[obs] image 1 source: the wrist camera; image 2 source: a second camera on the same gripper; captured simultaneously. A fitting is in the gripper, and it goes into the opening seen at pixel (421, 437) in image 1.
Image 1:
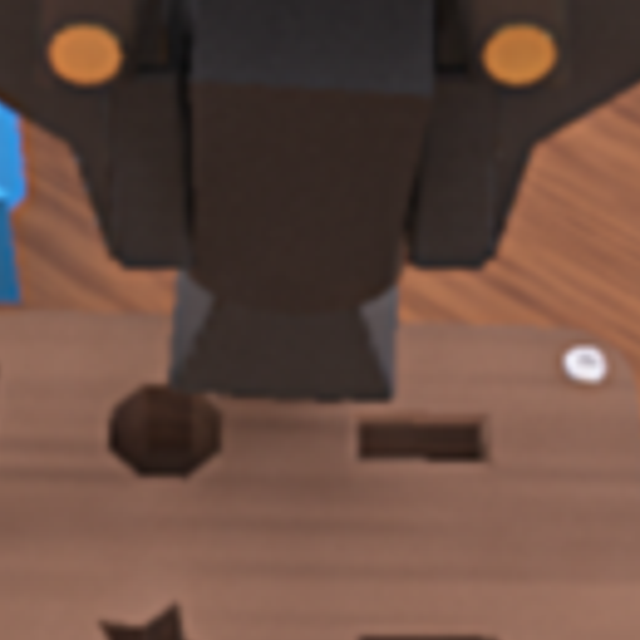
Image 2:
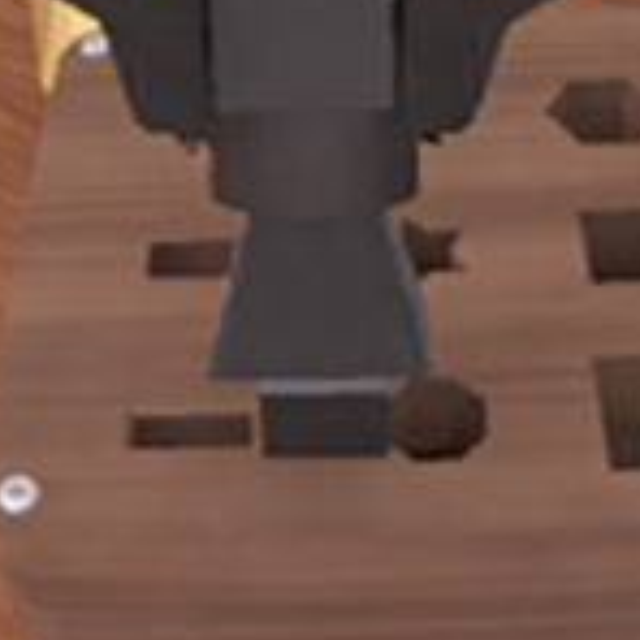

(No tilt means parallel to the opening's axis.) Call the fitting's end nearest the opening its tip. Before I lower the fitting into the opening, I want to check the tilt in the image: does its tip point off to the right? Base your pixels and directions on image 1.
No
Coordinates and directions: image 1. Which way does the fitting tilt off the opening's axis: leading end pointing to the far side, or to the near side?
Far side
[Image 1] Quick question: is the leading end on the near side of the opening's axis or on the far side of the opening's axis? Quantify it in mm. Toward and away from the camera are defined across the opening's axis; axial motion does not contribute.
Far side, 3.2 mm
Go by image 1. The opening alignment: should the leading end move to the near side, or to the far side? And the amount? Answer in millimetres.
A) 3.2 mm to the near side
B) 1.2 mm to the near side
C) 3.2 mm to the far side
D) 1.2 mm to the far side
A
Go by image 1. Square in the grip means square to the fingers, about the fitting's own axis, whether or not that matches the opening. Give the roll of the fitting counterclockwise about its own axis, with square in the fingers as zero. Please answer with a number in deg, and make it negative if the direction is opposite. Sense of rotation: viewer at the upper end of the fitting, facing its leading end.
-3
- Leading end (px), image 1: [280, 380]
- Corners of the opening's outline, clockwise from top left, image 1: [356, 416], [483, 420], [486, 459], [357, 455]
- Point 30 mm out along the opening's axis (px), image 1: [458, 243]
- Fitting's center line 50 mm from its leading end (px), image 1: [303, 135]
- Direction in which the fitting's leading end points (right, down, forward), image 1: [-0.05, 0.34, 0.94]
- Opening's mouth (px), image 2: [192, 426]
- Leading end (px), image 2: [326, 445]
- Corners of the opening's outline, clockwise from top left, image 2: [133, 410], [253, 407], [252, 442], [130, 445]
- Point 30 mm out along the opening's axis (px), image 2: [157, 217]
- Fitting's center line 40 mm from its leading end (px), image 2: [309, 79]
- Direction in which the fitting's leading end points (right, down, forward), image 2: [0.05, 0.87, 0.49]
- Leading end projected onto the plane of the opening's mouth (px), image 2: [327, 459]
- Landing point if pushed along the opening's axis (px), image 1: [279, 393]
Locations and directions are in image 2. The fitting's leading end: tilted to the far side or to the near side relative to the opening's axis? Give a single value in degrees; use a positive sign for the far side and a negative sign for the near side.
-15
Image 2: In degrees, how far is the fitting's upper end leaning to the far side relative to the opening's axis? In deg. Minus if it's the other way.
15
